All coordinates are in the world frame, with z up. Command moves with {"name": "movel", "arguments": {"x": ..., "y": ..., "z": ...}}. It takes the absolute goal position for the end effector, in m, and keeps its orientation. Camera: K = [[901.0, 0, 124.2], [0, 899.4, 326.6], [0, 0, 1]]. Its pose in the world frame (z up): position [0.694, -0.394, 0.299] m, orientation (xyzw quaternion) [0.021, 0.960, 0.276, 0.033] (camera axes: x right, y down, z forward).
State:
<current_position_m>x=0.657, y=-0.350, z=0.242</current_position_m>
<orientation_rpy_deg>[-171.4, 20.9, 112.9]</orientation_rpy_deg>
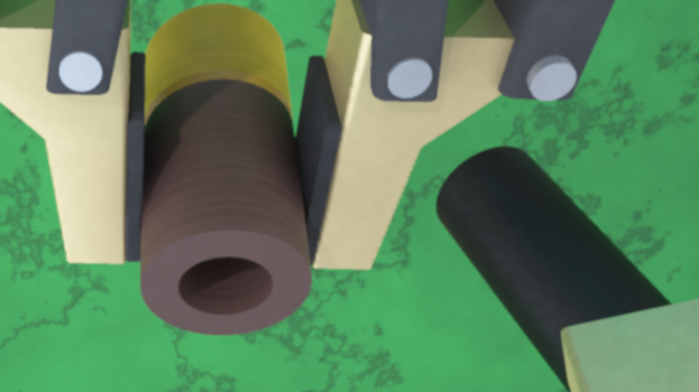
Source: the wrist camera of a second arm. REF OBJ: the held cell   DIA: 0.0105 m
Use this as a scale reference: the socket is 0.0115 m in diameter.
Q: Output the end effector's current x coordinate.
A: 0.657

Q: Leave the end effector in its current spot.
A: {"name": "movel", "arguments": {"x": 0.657, "y": -0.350, "z": 0.242}}
